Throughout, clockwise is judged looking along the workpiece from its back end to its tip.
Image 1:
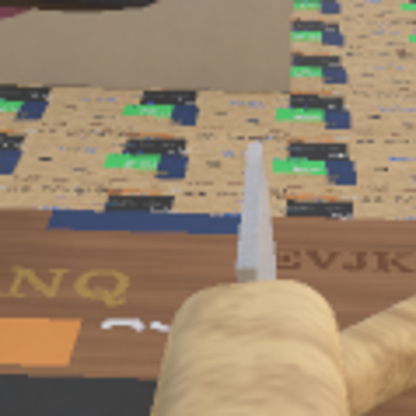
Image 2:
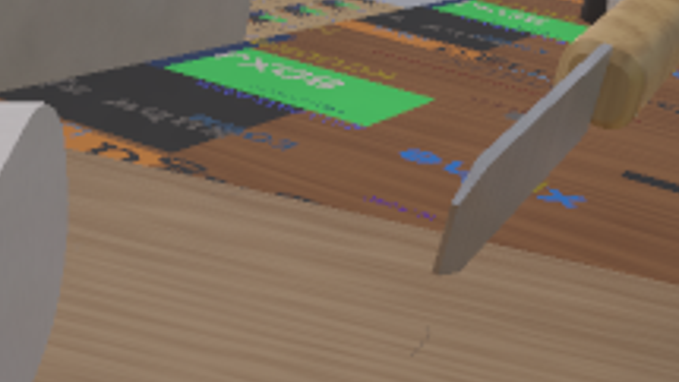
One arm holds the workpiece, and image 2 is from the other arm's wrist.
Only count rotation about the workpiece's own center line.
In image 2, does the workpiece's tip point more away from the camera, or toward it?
toward
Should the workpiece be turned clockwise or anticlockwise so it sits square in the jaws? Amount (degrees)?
8° clockwise
